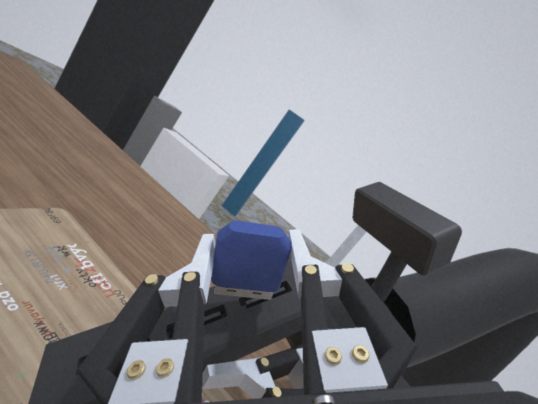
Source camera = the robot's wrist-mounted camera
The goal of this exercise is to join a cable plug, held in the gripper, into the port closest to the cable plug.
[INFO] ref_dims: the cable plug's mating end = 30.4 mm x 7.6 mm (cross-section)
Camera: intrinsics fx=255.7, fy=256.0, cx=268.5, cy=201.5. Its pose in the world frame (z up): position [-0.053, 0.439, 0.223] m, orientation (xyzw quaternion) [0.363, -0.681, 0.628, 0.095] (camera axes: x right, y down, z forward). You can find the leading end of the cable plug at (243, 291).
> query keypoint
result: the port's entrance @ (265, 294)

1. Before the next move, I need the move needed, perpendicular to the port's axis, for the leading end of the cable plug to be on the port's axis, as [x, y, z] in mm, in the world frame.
[-4.6, -8.8, 8.6]
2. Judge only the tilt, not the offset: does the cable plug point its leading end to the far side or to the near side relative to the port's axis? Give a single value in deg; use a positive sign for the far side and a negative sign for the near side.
-4
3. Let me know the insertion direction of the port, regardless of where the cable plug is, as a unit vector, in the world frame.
[-0.36, -0.55, -0.75]
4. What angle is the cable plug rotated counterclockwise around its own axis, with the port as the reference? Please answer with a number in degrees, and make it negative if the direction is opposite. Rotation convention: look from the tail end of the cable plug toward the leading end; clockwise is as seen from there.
-21
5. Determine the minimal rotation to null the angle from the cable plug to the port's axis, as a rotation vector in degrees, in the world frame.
[-12, 8, 0]
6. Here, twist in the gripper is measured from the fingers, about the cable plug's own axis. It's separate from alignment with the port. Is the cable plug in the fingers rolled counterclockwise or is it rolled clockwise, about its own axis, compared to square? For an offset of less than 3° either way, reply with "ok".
ok
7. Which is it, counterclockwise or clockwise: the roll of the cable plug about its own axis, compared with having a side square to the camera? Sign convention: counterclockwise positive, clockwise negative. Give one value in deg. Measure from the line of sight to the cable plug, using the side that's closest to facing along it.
+8
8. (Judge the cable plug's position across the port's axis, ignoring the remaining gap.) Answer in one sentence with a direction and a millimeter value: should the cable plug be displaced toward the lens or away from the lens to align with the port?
It should be displaced 4.8 mm away from the lens.
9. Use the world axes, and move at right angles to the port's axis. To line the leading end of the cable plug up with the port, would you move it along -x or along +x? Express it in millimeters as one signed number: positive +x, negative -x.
-4.6
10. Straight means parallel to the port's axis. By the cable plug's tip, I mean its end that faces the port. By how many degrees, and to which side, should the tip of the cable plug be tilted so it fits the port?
14° to the right
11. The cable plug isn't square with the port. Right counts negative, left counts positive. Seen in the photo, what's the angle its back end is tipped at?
-14°
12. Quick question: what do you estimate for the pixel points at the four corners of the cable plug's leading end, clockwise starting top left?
(215, 283), (270, 289), (271, 300), (214, 294)
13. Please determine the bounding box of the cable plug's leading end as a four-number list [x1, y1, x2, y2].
[214, 283, 271, 300]
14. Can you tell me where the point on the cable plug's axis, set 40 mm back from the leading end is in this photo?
(257, 230)
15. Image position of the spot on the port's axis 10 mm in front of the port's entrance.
(265, 282)
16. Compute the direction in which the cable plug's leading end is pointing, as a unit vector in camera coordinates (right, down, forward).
[-0.20, 0.88, 0.44]
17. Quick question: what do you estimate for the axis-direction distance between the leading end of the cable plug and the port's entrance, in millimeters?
10.4 mm
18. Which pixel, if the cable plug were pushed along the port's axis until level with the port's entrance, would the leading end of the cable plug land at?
(244, 304)
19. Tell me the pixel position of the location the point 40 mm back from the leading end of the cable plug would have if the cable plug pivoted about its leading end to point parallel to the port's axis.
(236, 233)
